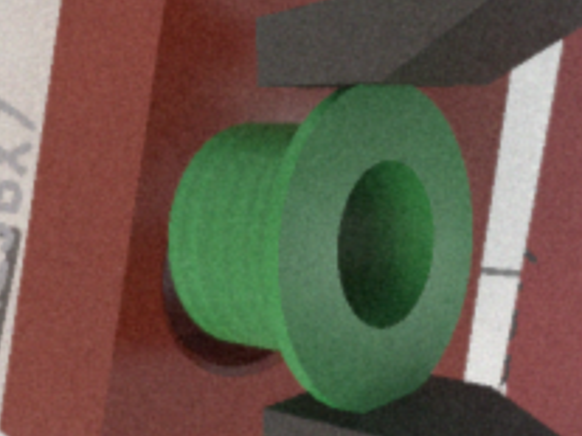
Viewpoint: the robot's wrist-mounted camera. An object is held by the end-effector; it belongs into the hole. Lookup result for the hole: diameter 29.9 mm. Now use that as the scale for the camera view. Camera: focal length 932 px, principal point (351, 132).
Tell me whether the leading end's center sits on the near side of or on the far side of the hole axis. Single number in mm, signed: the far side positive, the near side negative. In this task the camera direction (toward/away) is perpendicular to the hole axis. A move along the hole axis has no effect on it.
-9.0
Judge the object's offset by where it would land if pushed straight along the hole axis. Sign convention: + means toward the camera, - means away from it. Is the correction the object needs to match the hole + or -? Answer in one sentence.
The correction is -.
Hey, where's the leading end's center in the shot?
(251, 231)
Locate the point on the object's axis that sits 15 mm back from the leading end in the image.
(341, 239)
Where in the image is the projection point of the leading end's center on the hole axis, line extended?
(289, 276)
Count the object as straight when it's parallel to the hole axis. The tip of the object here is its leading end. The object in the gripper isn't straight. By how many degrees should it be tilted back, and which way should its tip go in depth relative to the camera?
6°, tip away from the camera
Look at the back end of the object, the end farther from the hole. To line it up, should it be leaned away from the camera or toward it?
Toward it
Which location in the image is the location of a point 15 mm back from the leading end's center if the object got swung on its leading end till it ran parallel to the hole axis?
(327, 254)
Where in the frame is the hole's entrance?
(258, 265)
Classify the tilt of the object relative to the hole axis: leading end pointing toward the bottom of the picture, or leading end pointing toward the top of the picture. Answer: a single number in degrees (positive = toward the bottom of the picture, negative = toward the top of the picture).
9
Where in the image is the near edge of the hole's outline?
(175, 239)
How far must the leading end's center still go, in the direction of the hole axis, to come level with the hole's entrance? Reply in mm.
7.0 mm
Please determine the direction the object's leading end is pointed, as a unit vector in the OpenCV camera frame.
[-0.79, 0.00, 0.61]
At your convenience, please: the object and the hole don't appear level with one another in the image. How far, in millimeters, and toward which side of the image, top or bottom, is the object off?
Toward the top, 4.1 mm
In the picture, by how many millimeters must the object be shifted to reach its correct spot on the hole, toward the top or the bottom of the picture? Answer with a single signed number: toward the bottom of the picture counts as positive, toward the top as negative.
+4.1 mm
